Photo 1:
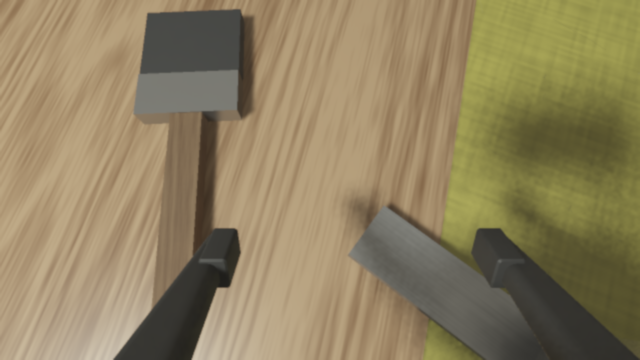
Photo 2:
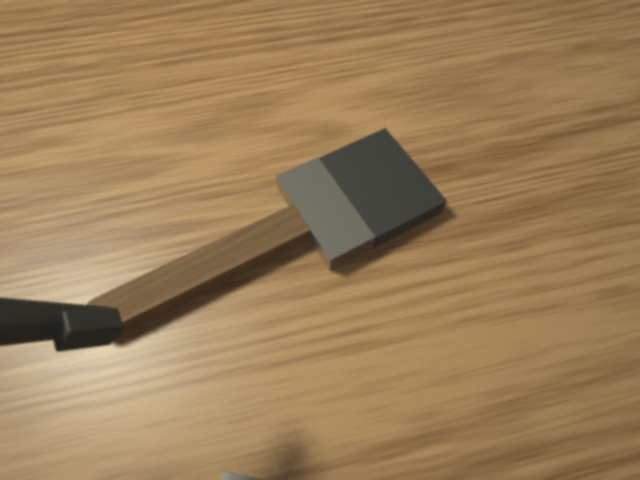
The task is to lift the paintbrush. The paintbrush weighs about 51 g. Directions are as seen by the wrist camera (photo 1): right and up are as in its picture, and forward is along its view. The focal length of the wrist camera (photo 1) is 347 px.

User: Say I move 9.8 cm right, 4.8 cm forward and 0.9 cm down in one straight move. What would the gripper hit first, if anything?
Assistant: Nothing
